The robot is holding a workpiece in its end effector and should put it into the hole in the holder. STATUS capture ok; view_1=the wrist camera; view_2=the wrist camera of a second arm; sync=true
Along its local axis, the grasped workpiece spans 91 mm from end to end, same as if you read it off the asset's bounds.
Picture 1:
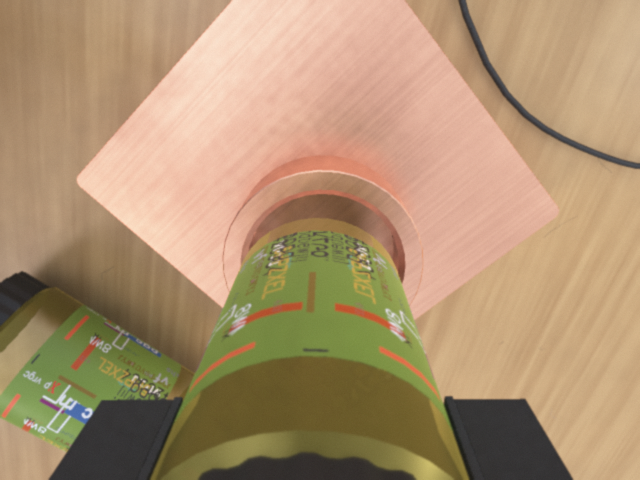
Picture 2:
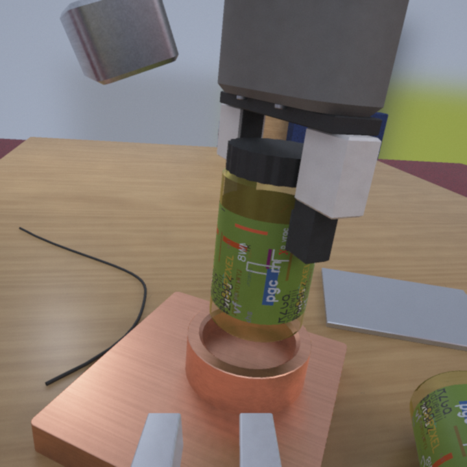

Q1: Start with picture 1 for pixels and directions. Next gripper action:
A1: Shift the workpiece 1.3 mm right and 1.3 mm to the near side. Then guide it straight in.
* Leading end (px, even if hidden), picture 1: (318, 291)
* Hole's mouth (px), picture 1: (323, 269)
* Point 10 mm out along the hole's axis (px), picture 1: (322, 283)
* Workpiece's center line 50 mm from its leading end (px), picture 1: (314, 414)
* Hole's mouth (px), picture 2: (249, 333)
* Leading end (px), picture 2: (255, 314)
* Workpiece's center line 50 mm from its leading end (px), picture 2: (268, 230)
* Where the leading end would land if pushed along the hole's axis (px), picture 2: (252, 334)
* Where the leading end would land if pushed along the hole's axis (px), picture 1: (319, 272)
